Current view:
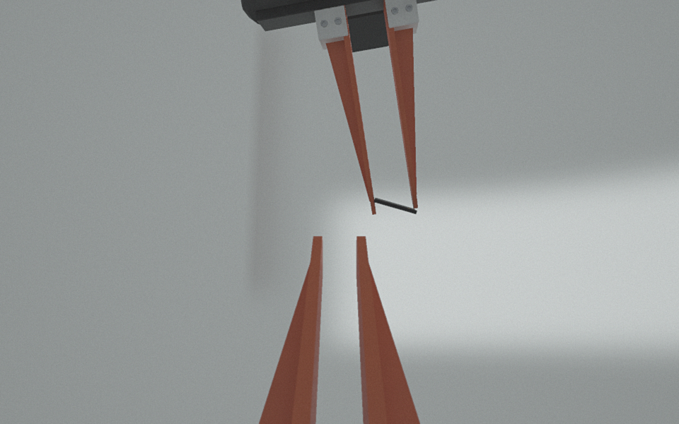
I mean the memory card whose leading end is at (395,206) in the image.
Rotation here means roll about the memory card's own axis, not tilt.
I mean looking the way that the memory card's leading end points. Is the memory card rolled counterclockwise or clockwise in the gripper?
counterclockwise

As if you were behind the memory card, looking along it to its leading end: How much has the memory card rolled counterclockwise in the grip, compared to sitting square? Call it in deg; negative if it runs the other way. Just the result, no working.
25

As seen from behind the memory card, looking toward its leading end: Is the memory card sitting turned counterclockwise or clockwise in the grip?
counterclockwise

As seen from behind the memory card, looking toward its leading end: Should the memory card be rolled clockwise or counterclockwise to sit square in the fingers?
clockwise
